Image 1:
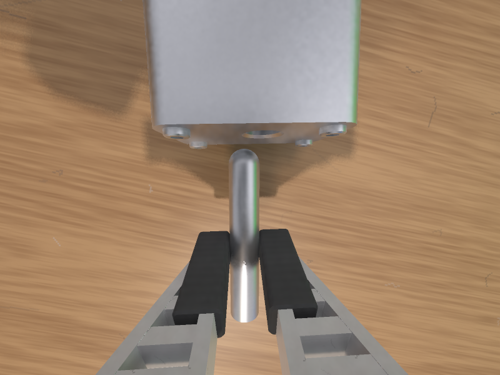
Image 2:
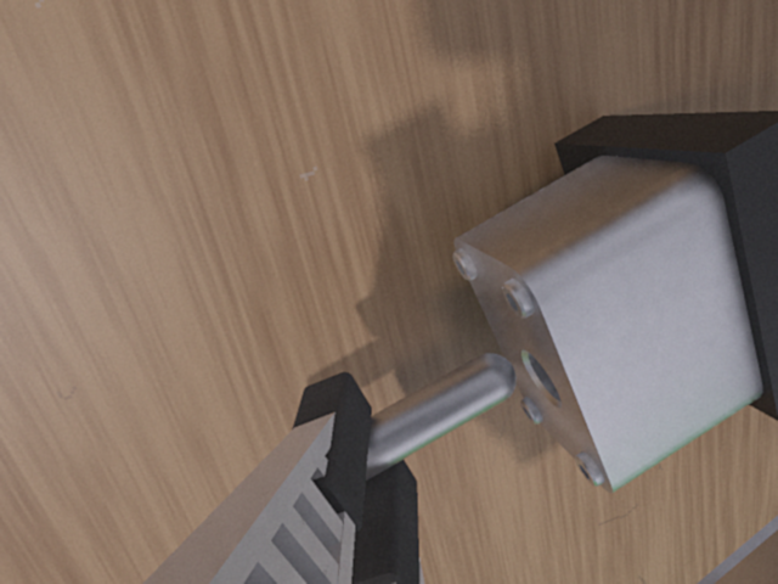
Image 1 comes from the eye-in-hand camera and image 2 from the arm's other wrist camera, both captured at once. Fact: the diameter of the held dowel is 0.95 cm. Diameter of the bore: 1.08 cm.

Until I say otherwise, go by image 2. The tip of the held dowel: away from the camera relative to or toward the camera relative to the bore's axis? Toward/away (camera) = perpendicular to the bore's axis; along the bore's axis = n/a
toward

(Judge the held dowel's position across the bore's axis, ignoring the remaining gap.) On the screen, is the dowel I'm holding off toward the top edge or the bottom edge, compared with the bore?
top

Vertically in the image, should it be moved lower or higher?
Lower

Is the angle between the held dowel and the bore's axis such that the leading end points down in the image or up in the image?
down
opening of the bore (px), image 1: (262, 134)
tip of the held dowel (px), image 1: (244, 149)
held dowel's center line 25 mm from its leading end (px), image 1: (244, 229)
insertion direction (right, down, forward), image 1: [-0.02, -0.99, -0.10]
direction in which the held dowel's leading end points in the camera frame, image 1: [0.00, -0.99, -0.12]
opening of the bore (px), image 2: (540, 378)
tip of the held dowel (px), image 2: (511, 366)
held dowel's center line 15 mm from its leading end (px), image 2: (441, 406)
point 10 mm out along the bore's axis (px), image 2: (496, 406)
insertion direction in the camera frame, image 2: [0.86, -0.50, 0.10]
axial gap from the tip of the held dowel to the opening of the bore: 4.1 mm
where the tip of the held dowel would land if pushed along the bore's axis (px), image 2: (530, 355)
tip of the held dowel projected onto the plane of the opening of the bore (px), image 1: (243, 135)

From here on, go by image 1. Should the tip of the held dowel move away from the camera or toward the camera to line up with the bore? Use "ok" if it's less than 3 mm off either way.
ok

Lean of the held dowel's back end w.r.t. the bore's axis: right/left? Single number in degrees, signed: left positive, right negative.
1
